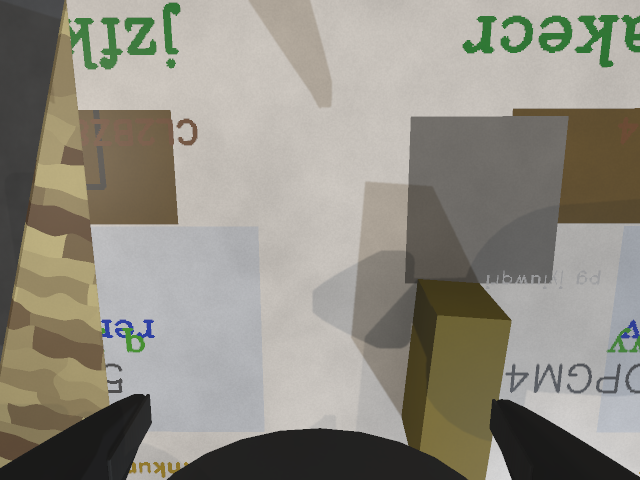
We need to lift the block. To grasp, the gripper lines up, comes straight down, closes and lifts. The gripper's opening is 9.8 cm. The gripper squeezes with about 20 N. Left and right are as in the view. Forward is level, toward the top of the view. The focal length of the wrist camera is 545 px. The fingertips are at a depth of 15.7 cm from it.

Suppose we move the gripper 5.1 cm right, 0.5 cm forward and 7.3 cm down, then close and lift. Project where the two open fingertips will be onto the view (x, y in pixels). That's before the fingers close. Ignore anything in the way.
(326, 303) and (562, 306)

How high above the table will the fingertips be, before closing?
1.4 cm

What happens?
It's held firmly, and lifts cleanly.
